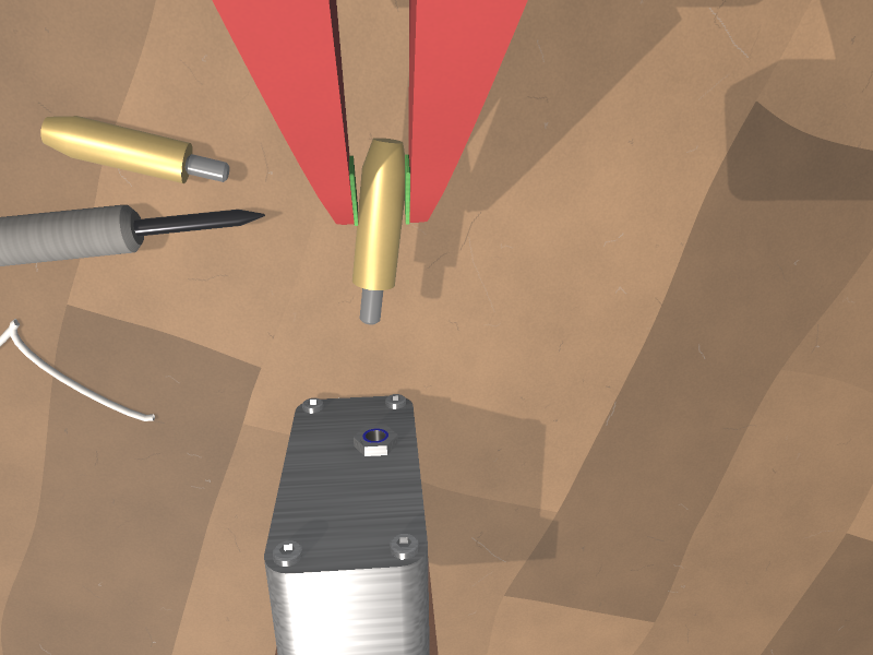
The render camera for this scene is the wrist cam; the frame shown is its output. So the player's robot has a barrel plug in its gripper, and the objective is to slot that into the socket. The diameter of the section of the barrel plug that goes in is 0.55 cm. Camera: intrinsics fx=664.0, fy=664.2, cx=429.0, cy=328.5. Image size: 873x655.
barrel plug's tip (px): (369, 321)
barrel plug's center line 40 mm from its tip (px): (384, 170)
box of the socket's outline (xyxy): [365, 430, 385, 441]
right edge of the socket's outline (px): (385, 435)
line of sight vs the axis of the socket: 58°
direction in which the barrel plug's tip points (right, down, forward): [-0.13, 0.91, 0.39]
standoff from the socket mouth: 36 mm
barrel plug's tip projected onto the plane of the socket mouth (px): (375, 435)
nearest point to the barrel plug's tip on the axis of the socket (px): (369, 321)
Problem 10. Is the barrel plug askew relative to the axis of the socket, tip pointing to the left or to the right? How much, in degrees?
left, 8°
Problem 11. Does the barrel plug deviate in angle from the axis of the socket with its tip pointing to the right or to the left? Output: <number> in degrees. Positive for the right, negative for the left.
-8
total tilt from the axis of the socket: 8°
